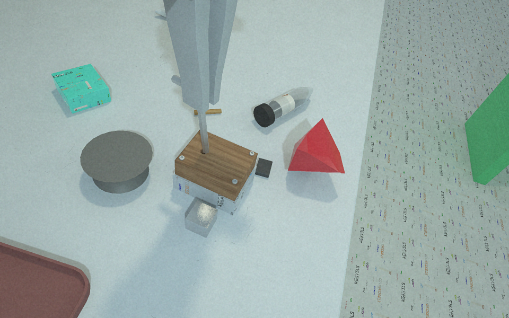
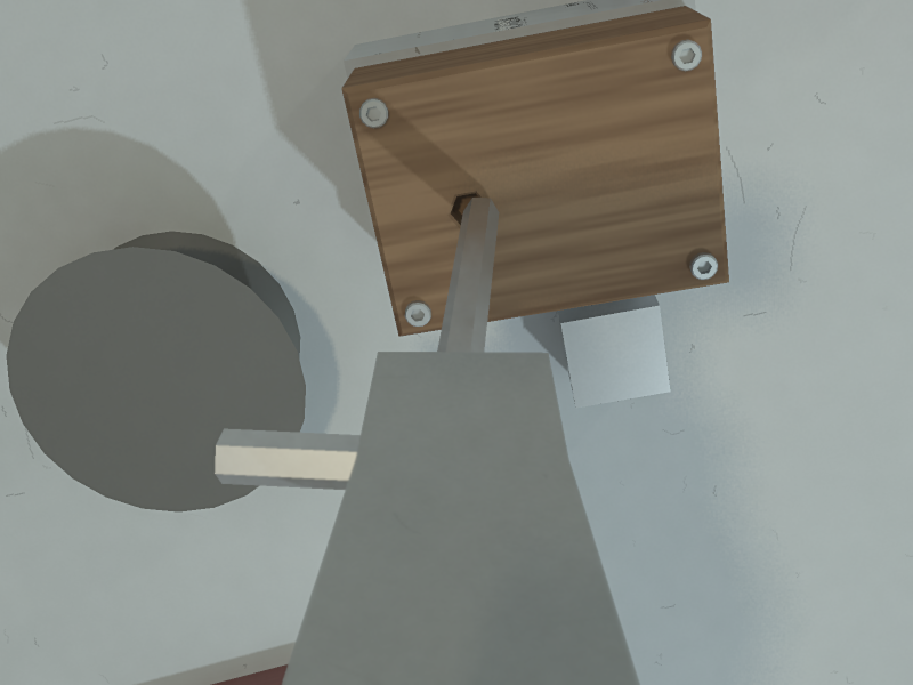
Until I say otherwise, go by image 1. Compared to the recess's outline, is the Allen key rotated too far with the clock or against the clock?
with
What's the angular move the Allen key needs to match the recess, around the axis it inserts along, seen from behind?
11 degrees counterclockwise
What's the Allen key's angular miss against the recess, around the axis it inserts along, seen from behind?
11 degrees clockwise
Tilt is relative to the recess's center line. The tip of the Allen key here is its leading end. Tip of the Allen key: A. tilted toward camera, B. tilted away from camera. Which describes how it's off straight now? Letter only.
B
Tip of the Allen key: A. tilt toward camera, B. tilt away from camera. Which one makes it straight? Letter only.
A
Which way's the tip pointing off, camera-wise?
Away from the camera.
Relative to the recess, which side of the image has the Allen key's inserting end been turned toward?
Right
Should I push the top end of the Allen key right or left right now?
Right
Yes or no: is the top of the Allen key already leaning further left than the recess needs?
yes
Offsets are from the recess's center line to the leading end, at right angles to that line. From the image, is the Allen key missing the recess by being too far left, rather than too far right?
No
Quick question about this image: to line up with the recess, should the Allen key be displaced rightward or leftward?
It should be displaced leftward.
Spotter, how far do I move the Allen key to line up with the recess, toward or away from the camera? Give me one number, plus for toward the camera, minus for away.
-1.1 mm
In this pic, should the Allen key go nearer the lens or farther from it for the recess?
Farther
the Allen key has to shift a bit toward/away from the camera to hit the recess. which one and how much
away, 1.1 mm
